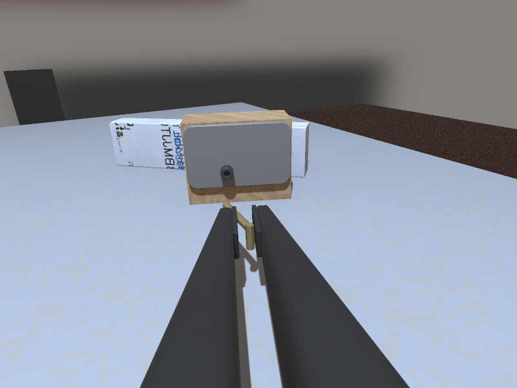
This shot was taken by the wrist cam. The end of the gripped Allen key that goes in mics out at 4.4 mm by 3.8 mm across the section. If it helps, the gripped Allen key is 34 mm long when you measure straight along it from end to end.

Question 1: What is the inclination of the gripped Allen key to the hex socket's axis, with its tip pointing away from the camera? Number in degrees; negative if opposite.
1

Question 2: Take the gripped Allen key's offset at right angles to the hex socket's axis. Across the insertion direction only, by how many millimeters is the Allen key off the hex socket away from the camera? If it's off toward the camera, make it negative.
-2.5 mm

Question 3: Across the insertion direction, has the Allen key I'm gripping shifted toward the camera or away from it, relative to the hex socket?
It has shifted toward the camera.

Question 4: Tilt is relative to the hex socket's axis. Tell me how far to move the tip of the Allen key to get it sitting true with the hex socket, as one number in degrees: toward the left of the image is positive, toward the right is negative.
-21°

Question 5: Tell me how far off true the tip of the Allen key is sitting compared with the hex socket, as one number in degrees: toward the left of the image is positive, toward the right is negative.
21°

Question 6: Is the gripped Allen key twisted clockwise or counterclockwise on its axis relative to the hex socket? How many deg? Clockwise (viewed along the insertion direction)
Can't tell exactly from this view: somewhere between 5° clockwise and 36° counterclockwise. I'd look again from closer, or from another side.
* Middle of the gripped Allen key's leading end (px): (225, 204)
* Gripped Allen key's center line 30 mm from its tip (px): (248, 227)
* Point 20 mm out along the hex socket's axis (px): (227, 184)
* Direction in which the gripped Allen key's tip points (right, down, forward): [-0.44, -0.34, 0.83]
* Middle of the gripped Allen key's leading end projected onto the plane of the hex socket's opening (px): (225, 170)
